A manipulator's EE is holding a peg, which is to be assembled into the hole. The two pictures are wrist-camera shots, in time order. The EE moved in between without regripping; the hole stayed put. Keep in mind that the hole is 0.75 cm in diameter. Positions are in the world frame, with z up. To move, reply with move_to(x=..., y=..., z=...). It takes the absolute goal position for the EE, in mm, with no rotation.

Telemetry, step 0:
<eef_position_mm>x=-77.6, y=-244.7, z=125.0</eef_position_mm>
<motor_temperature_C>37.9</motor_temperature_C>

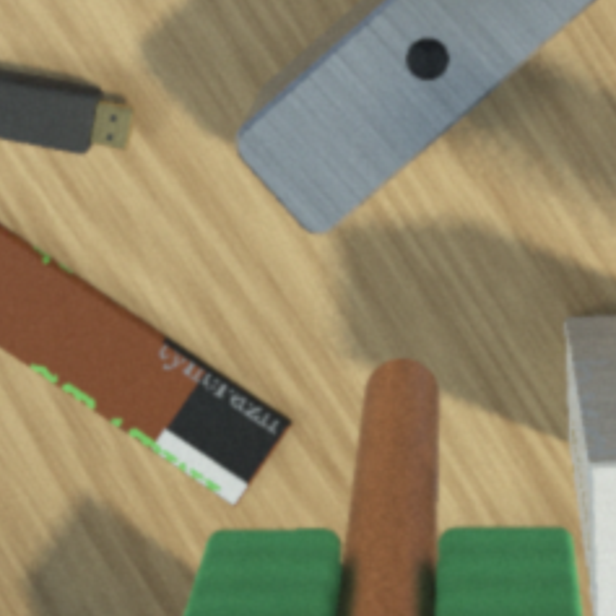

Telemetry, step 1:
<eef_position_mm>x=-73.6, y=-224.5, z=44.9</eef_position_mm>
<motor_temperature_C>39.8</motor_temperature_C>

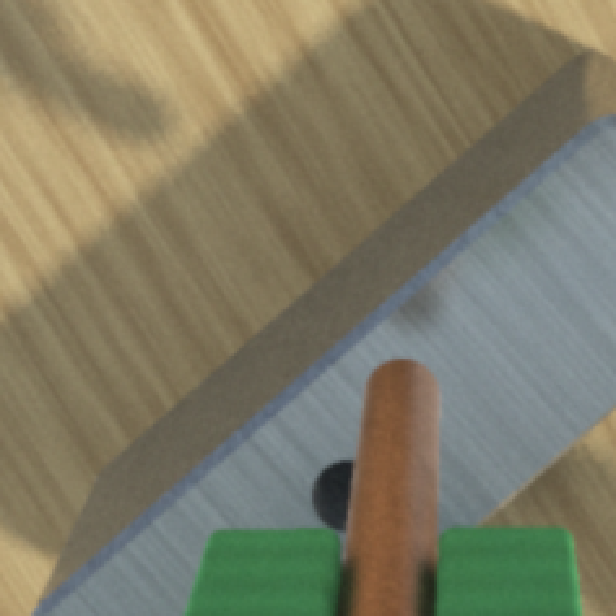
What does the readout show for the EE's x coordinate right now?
-73.6 mm
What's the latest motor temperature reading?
39.8 C
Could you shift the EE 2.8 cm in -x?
move_to(x=-101.6, y=-224.5, z=44.9)
